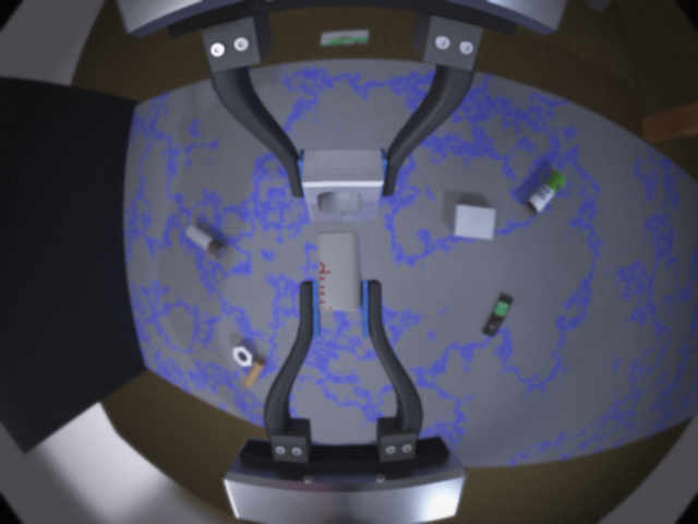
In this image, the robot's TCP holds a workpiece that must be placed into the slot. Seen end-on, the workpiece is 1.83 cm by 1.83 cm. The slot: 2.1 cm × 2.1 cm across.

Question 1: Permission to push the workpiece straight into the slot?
No. Tilt the workpiece's tail end 12.1 degrees towards the camera, pivoting on its leading end. Twist it 8.6 degrees clockwise, as seen from its tail end. Shift the workpiece 3.4 mm towards the camera. Then slide it straight in.

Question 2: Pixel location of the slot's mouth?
(339, 203)

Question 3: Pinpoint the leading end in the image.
(339, 234)

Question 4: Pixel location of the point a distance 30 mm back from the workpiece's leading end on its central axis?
(341, 299)

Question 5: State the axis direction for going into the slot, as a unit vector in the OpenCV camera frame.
[-0.02, -0.96, 0.27]

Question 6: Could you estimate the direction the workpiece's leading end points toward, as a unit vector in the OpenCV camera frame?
[-0.02, -1.00, 0.06]

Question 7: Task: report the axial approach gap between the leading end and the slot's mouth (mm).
14.9 mm

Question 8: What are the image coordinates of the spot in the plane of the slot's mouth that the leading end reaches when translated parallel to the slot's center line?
(339, 206)
